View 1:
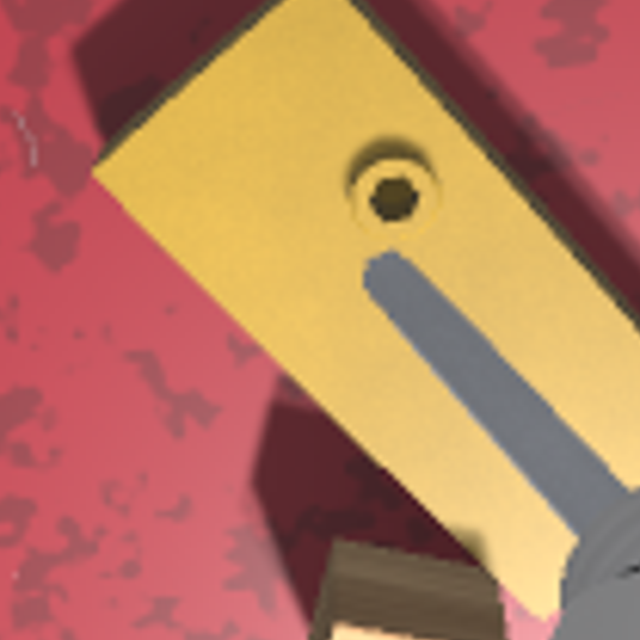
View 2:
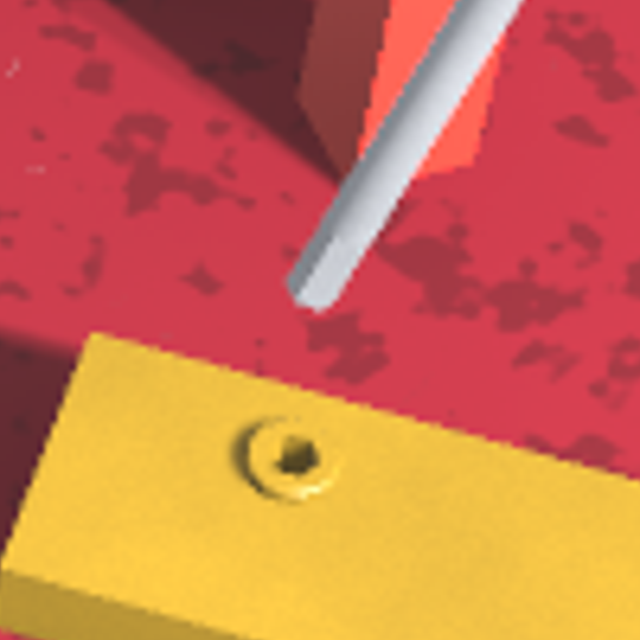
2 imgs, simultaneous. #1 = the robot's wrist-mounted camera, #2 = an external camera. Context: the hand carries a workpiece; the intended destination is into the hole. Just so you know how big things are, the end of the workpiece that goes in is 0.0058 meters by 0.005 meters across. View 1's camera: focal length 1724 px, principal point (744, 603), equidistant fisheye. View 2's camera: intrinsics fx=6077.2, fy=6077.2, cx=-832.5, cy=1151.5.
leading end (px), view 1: (385, 273)
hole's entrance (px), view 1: (394, 199)
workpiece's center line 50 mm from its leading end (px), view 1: (604, 515)
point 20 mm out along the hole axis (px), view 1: (399, 259)
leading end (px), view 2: (308, 293)
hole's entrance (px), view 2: (293, 455)
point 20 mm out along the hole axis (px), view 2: (318, 338)
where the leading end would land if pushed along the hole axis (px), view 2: (274, 453)
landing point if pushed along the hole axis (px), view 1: (380, 189)
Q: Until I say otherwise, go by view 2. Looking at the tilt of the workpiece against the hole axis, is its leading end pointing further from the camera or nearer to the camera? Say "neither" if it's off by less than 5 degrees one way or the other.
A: nearer
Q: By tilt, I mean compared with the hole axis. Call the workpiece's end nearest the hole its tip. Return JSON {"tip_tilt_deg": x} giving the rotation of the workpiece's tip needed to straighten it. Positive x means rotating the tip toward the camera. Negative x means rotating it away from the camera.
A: {"tip_tilt_deg": -11}
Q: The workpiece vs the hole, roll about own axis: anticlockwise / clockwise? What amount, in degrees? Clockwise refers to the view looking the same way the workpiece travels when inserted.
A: Hard to tell from this view: somewhere between 9 degrees clockwise and 21 degrees anticlockwise. I'd look again from closer, or from another side.
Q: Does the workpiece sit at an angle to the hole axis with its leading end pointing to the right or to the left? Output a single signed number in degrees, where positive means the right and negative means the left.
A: -16
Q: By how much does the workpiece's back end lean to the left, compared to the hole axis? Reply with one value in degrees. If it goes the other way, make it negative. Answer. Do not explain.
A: -16
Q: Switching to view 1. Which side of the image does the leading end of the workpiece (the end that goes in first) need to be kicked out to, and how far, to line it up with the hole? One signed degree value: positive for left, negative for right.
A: -19°
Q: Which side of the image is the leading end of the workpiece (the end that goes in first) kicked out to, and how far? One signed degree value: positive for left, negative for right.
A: 19°
